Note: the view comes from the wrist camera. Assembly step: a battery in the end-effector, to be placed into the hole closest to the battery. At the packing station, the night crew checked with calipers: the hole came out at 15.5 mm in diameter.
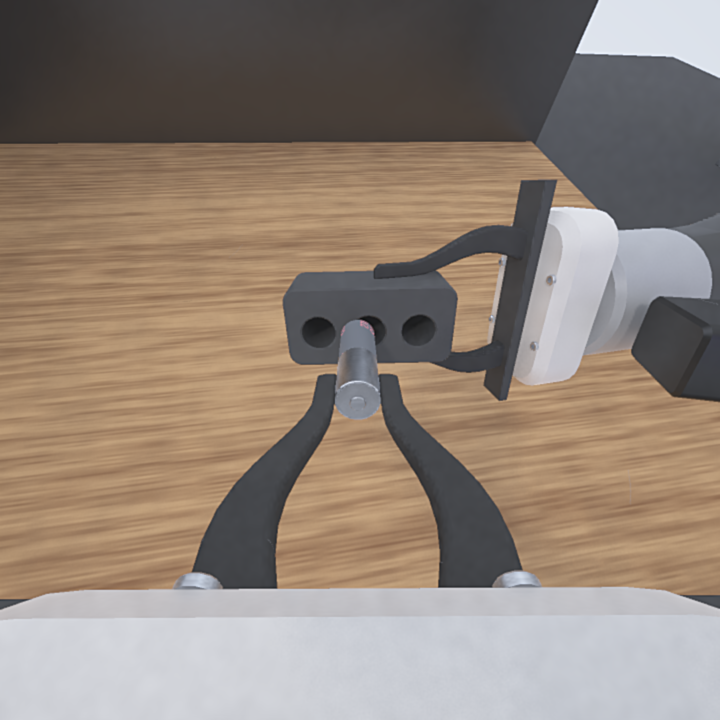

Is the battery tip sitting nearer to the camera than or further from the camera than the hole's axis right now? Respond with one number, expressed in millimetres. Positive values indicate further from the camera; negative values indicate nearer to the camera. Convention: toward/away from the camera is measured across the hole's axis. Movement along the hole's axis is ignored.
-2

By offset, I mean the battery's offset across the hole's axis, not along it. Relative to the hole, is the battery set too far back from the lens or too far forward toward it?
Too far forward toward the lens, 2 mm.

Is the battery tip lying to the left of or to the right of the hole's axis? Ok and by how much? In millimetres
Left, 5 mm

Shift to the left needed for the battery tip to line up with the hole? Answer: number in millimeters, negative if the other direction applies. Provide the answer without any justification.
-5

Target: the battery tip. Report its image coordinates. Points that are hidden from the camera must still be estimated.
(357, 335)

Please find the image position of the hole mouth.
(368, 332)

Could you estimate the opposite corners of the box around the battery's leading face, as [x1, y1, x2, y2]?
[341, 319, 373, 349]

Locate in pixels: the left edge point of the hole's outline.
(351, 333)

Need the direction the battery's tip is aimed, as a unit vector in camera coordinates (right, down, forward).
[-0.01, -0.47, 0.88]

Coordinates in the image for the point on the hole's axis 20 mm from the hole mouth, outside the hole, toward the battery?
(370, 352)

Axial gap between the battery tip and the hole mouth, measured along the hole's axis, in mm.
7 mm

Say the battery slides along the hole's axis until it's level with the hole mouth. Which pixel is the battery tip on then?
(357, 329)

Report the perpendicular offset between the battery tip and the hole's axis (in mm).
5 mm

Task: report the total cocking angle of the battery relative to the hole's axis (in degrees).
0°
